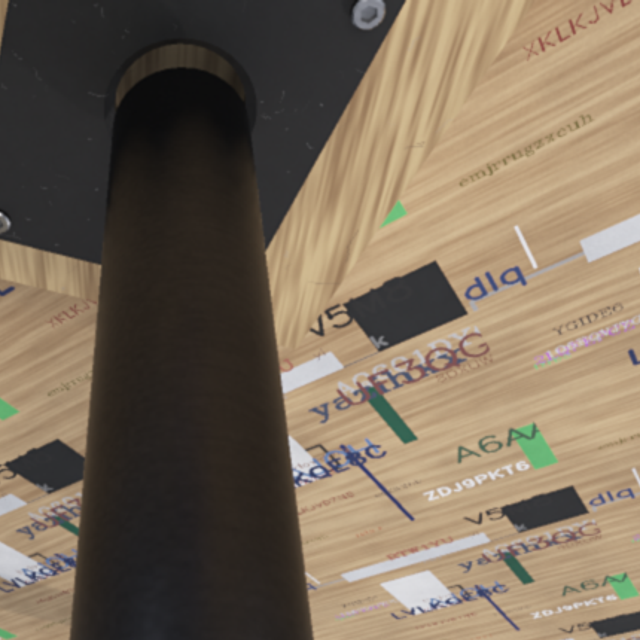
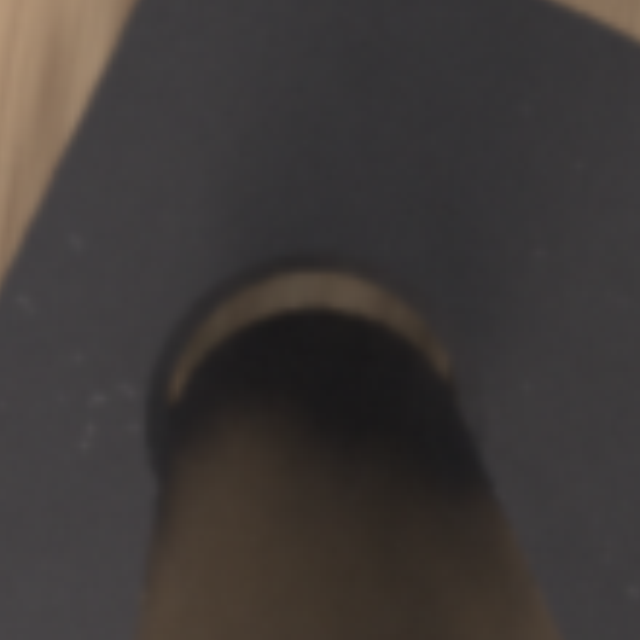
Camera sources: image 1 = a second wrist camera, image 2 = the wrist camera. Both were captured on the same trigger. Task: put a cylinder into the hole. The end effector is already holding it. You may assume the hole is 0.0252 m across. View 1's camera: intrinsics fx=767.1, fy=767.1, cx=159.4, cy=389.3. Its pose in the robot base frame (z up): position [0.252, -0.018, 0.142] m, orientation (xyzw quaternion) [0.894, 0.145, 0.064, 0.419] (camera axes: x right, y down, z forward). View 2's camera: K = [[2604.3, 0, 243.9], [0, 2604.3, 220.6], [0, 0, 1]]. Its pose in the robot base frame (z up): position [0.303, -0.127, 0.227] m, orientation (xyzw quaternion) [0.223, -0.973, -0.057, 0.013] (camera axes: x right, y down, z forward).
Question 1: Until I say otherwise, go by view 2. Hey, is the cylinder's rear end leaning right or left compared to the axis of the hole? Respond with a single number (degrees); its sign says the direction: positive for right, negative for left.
0
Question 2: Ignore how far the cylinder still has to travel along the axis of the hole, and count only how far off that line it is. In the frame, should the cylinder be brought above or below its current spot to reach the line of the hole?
Above
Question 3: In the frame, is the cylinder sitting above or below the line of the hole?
Below
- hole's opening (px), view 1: (180, 114)
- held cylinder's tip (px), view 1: (181, 132)
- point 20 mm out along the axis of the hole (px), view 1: (181, 176)
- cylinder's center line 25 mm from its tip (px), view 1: (182, 218)
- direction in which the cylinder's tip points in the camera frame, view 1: [0.01, -0.77, 0.64]
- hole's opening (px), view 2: (315, 422)
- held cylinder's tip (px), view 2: (315, 455)
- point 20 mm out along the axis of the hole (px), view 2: (322, 471)
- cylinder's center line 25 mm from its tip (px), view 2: (324, 526)
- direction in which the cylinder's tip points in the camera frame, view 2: [0.00, -0.12, 0.99]
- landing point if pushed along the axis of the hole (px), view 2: (312, 435)
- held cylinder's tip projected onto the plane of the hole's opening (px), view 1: (180, 108)
